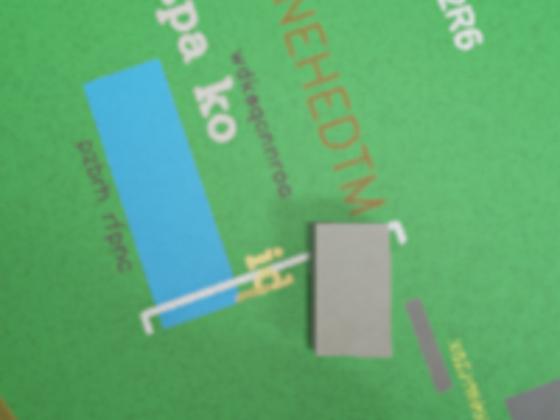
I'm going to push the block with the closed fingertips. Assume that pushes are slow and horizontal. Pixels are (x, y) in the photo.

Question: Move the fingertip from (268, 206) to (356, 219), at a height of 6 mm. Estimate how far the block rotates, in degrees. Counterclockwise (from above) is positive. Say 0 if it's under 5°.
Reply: -48
